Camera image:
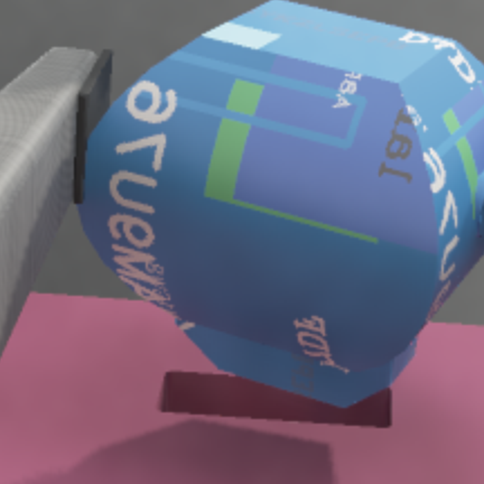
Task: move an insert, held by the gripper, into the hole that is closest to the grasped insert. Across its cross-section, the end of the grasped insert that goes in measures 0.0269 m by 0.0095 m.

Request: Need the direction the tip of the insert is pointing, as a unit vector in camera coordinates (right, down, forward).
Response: [-0.13, 0.89, 0.43]

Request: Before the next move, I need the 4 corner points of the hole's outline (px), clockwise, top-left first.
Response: [165, 370], [391, 386], [392, 428], [154, 411]

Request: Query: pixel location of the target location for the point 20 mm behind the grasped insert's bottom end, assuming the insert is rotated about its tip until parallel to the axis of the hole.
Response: [300, 220]

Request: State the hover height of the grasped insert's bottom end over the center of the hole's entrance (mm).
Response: 4.2

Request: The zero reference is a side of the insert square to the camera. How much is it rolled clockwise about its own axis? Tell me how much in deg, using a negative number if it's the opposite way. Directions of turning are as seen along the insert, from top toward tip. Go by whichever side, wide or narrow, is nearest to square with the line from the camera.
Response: 19.7

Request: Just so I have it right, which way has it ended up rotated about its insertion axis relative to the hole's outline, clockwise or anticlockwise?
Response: Clockwise

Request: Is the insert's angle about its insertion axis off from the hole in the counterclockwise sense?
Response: No.

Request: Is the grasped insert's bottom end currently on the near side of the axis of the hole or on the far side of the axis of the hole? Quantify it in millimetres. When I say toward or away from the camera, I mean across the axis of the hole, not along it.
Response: 2.4 mm to the near side

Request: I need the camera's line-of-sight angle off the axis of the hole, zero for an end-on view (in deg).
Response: 61.7

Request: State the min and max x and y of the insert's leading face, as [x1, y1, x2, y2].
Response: [216, 349, 363, 408]

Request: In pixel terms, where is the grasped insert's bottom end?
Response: [290, 378]

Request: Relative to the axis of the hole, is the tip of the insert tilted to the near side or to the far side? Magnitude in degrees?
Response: 1.7° to the far side

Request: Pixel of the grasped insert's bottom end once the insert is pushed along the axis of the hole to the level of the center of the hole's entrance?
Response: [288, 409]

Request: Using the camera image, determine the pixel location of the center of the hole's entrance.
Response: [276, 398]

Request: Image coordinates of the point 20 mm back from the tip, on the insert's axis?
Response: [309, 223]

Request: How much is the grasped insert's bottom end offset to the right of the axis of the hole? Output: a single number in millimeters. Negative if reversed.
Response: 1.5

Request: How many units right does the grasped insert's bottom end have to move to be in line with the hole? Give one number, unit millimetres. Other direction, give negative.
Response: -1.5

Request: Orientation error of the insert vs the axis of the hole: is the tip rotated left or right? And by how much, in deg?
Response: 3.0° left

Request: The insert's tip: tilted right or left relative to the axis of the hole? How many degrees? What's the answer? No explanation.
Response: 3.0° left

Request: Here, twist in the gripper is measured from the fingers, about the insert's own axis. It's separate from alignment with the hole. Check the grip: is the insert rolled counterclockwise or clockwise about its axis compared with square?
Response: clockwise
